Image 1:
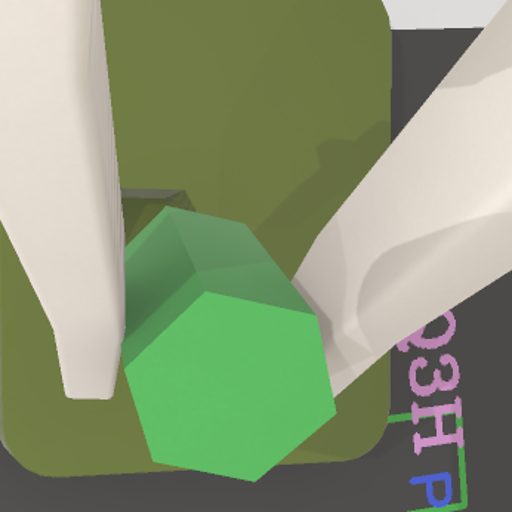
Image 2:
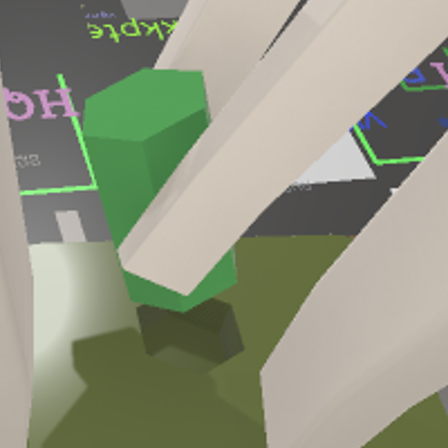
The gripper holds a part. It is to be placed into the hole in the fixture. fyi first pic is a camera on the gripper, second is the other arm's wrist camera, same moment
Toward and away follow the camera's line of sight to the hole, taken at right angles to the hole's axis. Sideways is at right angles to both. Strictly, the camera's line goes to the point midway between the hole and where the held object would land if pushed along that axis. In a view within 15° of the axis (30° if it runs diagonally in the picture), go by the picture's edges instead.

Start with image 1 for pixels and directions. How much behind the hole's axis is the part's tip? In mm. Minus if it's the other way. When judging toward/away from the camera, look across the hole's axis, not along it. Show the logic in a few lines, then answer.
Image 1: leading end at (186, 280), hole at (151, 251)
Image 2: leading end at (182, 272), hole at (189, 328)
Let g be the gap along the axis, d the offset away from image 1's camera, and s the offset downward in image 1
s ≈ 7.3 mm
In image 1 it looks 5.4 mm out along the axis: 0.32 g + 0.94 d - 0.06 s = 5.4
In image 2 it looks 13.1 mm out along the axis: 0.66 g - 0.6 d - 0.46 s = 13.1
Solving: g = 23.4 mm, d = -1.7 mm
Answer: -1.7
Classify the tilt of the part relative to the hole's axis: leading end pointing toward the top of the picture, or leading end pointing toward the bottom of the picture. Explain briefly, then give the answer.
Leading end at (186, 280)
50 mm back along its center line: (231, 391)
If it were straight, that would be at (316, 264)
The difference has a component of 110.4 px toward the bottom of the picture
At about 7.1 px/mm, that's 110.4 / 7.1 = 15.5 mm
Its back end leans asin(15.5 / 50) = 18° that way, so its leading end points toward the top of the picture
Answer: up
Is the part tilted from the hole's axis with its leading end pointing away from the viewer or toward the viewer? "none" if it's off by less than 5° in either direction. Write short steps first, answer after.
Leading end at (186, 280)
50 mm back along its center line: (231, 391)
If it were straight, that would be at (316, 264)
The difference has a component of 89.8 px toward the viewer
At about 6.61 px/mm, that's 89.8 / 6.61 = 13.6 mm
Its back end leans asin(13.6 / 50) = 16° that way, so its leading end points away from the viewer
Answer: away
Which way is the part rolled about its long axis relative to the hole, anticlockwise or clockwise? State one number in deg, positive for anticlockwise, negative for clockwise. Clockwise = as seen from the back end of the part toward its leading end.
-11
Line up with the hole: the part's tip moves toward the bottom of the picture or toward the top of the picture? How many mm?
up, 7.3 mm
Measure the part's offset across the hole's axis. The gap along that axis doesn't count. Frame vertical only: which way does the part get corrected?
Toward the top
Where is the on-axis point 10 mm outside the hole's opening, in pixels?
(165, 248)
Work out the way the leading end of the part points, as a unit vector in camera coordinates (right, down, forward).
[0.01, -0.39, 0.92]
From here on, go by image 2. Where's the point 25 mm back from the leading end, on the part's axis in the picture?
(164, 194)
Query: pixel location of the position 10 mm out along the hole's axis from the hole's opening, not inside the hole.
(198, 306)
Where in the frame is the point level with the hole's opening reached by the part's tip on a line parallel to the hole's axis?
(163, 328)
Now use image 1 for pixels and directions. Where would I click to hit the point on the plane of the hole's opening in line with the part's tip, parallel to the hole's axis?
(149, 284)
